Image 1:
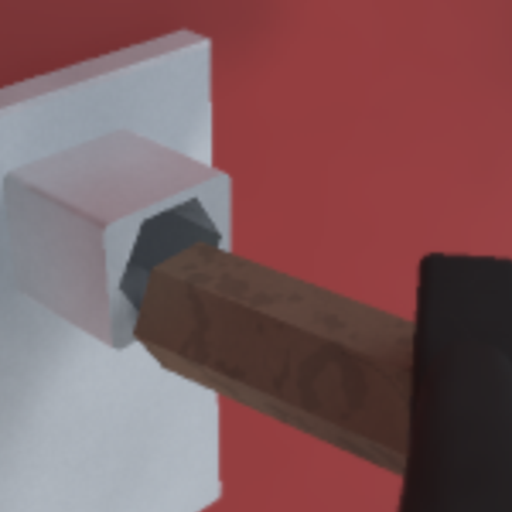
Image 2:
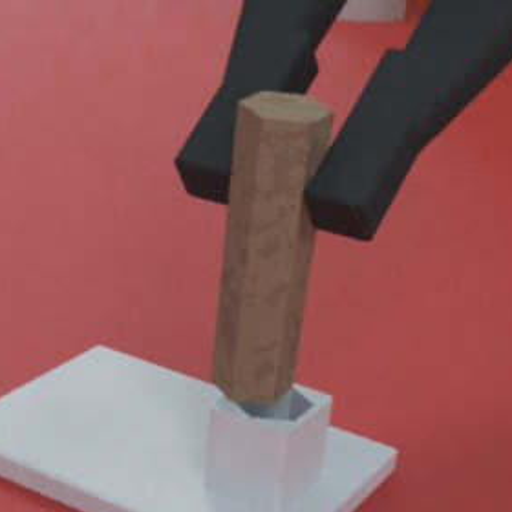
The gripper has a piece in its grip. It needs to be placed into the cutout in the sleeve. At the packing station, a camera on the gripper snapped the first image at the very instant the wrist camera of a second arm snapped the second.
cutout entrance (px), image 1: [172, 260]
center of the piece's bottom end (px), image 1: [181, 304]
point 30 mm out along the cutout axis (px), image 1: [376, 367]
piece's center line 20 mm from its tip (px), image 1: [318, 362]
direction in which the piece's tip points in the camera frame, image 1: [-0.82, -0.29, 0.49]
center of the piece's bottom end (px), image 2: [251, 384]
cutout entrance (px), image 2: [272, 401]
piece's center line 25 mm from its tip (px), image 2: [267, 258]
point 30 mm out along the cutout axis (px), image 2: [290, 243]
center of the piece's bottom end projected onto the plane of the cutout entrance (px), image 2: [250, 392]
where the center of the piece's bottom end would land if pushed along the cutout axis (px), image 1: [170, 299]

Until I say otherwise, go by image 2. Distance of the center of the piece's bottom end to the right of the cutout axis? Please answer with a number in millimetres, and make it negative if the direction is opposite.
-4.1

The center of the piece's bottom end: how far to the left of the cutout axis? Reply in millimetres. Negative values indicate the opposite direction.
4.1

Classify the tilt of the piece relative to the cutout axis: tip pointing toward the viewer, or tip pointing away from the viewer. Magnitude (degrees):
away, 5 degrees

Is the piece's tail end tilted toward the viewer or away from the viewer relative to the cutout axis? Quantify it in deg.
toward, 5 degrees

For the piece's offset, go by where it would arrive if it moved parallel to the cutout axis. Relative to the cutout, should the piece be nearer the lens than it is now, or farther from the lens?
Nearer

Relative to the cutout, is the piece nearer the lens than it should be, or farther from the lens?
Farther
